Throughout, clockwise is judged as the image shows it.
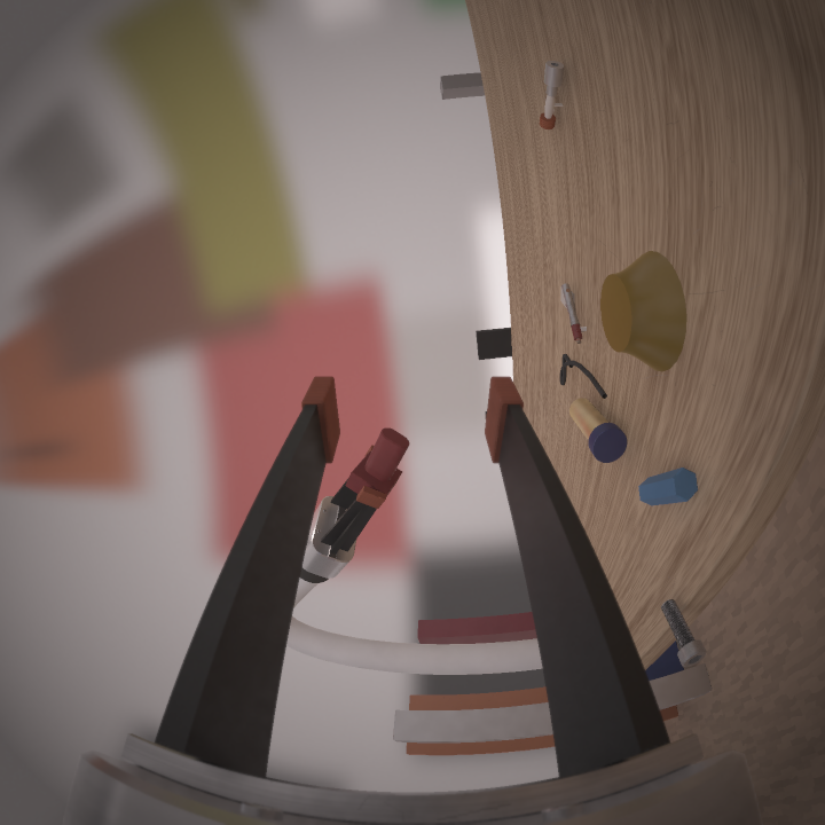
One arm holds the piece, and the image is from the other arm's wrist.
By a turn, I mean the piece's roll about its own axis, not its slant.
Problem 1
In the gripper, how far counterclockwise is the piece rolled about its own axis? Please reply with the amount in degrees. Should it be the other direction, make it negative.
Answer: -20.7

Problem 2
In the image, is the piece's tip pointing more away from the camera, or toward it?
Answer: Toward

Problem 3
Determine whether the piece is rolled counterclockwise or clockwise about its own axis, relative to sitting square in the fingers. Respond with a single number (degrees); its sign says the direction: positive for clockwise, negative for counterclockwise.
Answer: 20.7
